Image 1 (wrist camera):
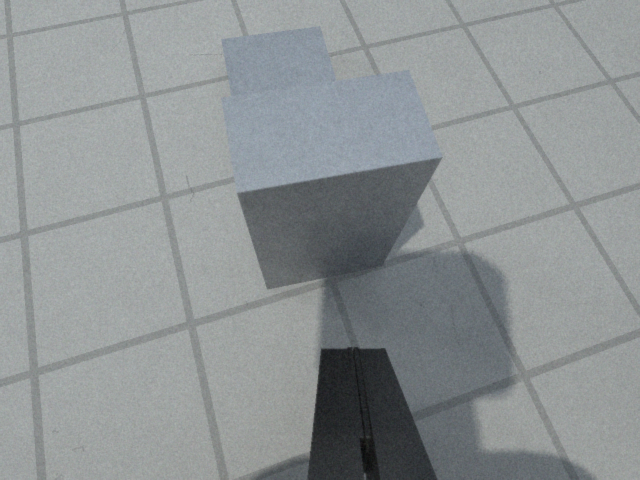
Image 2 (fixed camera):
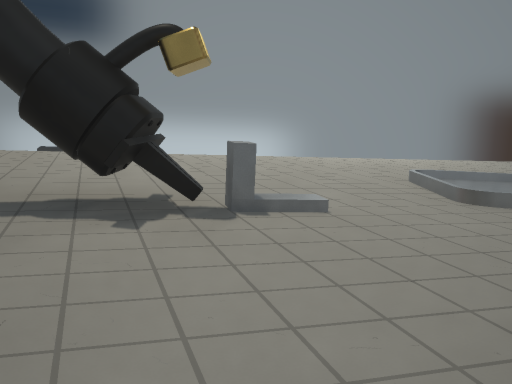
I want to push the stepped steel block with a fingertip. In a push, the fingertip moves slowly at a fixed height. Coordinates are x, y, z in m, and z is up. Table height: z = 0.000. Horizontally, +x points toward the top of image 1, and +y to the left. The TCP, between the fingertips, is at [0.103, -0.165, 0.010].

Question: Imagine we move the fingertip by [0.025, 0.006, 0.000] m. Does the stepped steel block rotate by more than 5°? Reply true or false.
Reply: false

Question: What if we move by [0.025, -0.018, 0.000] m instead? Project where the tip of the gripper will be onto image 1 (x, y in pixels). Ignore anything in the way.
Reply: [425, 253]

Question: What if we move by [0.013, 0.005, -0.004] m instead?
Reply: [327, 306]

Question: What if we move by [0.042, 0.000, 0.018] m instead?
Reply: [354, 145]
